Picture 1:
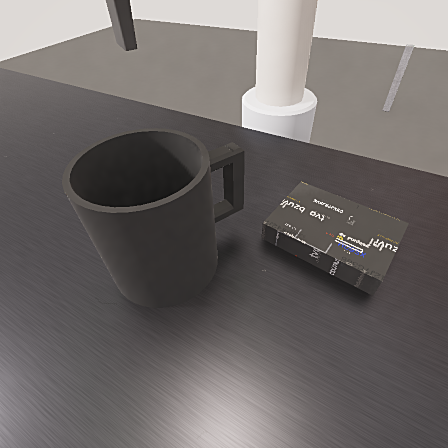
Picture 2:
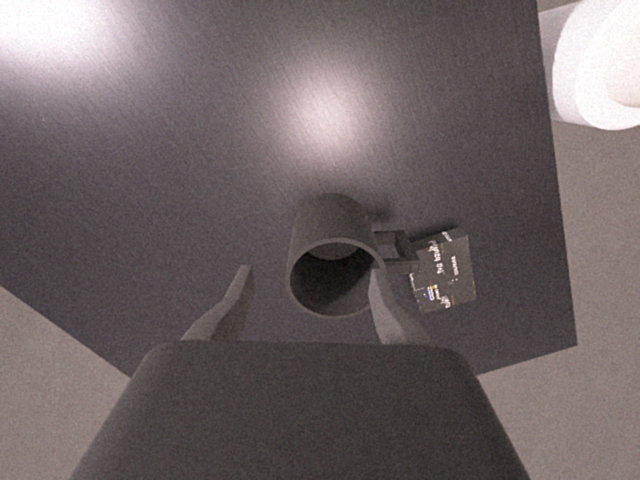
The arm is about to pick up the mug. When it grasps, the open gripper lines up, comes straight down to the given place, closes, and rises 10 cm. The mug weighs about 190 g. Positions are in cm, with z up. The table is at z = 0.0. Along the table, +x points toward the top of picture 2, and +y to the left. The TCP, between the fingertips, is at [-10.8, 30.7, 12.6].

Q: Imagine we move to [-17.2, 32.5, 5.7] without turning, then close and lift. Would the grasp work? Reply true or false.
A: false

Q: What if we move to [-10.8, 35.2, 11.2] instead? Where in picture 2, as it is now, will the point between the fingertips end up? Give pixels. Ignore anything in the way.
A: [233, 264]

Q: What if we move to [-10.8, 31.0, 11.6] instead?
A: [306, 269]
